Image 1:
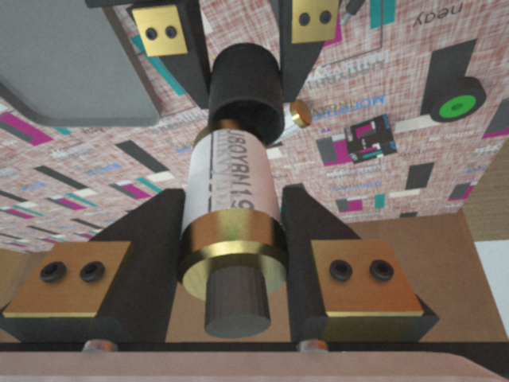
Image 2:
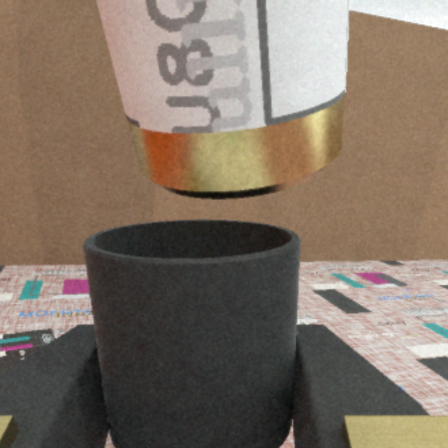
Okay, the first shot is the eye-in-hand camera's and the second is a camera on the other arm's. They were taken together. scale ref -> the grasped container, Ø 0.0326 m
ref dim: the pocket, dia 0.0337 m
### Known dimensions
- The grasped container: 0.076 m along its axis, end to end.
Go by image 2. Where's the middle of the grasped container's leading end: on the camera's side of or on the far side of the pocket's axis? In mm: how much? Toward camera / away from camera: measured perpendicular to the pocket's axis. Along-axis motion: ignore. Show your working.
Image 2: leading end at (240,161), pocket at (194,235)
Image 1: leading end at (229,150), pocket at (246,127)
Let g be the gap along the axis, d the offset away from image 2's camera, and s the offset to the right in image 2
s ≈ 8.1 mm
In image 2 it looks 11.7 mm out along the axis: 0.98 g + 0.18 d - 0.01 s = 11.7
In image 1 it looks 9.8 mm out along the axis: 0.74 g + 0.66 d + 0.1 s = 9.8
Solving: g = 12.0 mm, d = 0.2 mm
So: far side, 0.2 mm
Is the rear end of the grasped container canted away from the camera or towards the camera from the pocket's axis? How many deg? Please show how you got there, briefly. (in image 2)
If it were straight, the grasped container would be seen about 88° from end-on
It's seen about 71° from end-on
Its rear end leans 88 - 71 = 17° towards the camera, so its leading end points away from the camera
So: towards, 17°
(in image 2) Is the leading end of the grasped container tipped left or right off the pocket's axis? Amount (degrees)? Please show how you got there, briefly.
Leading end at (240,161)
10 mm back along its center line: (233,95)
If it were straight, that would be at (240,93)
The difference has a component of 7.7 px left
At about 6.54 px/mm, that's 7.7 / 6.54 = 1.2 mm
Its rear end leans asin(1.2 / 10) = 7° that way, so its leading end points right
So: right, 7°
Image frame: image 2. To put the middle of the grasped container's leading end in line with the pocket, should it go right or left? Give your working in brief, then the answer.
Leading end at (240,161), pocket at (194,235)
Gap along the axis ≈ 11.9 mm
Pushed straight in, it lands at (241,234)
Its miss has a component of 46.7 px right
Scale that way ≈ 5.75 px/mm
Offset = 46.7 / 5.75 = 8.1 mm
So: left
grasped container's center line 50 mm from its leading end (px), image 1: (233,240)
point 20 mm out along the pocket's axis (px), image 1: (247,162)
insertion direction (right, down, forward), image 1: [-0.02, -0.88, 0.47]
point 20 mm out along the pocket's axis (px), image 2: (188,106)
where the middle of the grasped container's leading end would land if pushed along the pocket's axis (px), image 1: (229,129)
